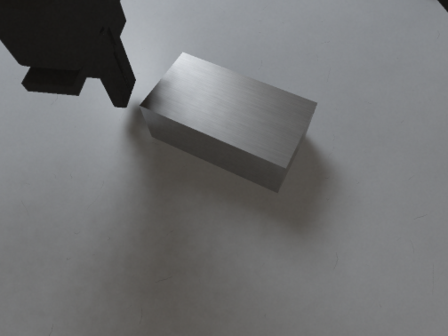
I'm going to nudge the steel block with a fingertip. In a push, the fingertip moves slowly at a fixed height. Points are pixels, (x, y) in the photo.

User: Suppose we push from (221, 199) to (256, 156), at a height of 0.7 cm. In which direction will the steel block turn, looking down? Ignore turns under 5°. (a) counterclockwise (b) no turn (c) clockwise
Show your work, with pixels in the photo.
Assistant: In the photo, it goes mostly up.
The center of mass is at (229, 120). Projected to the push's height, it's at (229, 129).
The push's line passes right of the center of mass.
Pushing up, right of the center of mass, turns it counterclockwise.
Answer: a
